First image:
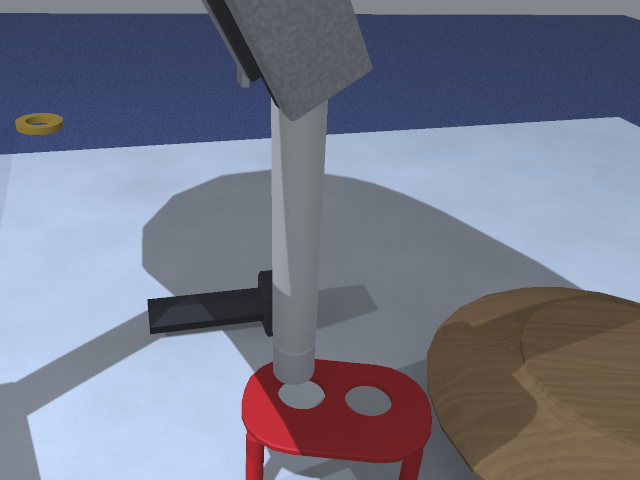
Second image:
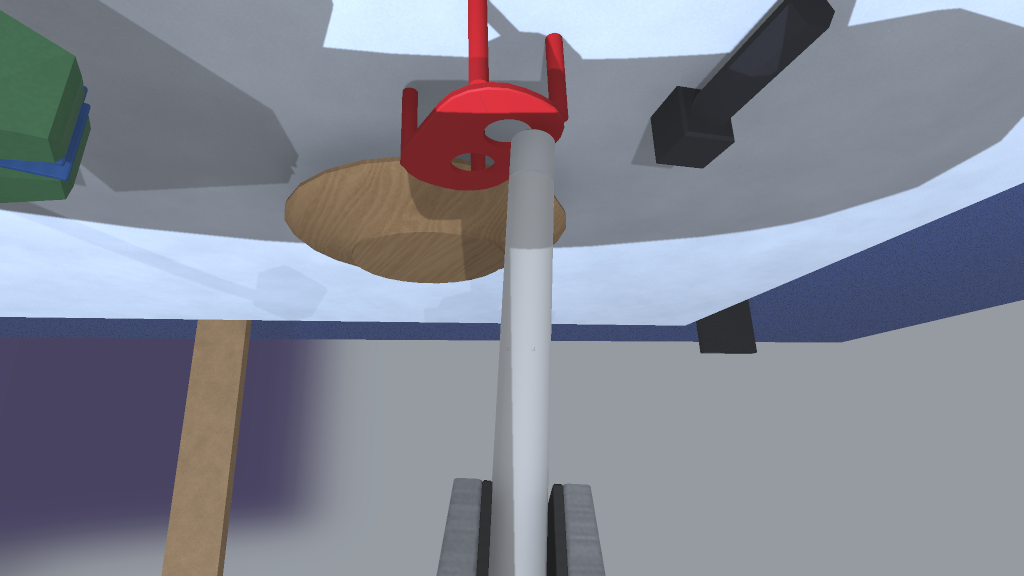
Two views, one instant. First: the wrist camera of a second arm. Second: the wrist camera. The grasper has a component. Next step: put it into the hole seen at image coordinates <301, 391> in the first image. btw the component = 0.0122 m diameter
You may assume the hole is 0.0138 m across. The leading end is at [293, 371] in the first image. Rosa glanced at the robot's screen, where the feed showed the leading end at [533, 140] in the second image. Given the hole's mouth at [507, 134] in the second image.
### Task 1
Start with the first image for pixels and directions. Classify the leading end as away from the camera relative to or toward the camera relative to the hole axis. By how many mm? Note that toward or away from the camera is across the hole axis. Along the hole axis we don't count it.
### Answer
away, 6 mm
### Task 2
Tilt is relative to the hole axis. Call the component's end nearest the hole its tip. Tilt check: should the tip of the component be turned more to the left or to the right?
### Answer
left
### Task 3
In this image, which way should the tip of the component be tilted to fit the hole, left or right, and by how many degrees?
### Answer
Left, 1.6 degrees
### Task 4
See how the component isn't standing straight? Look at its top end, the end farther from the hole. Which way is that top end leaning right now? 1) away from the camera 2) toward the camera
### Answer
2
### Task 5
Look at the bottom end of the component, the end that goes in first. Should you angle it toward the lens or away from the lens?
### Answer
toward
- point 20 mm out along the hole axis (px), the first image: [305, 337]
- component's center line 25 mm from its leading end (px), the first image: [294, 309]
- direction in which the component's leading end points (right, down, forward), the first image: [-0.04, 0.80, 0.60]
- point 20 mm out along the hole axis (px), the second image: [510, 199]
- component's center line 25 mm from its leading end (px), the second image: [530, 220]
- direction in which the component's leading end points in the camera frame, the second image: [0.05, -0.93, 0.36]
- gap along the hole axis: 2 mm
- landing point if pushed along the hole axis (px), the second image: [532, 135]
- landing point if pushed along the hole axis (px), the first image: [293, 375]
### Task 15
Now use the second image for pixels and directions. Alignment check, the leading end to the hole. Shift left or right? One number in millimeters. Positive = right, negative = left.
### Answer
-7
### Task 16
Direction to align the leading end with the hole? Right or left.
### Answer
left
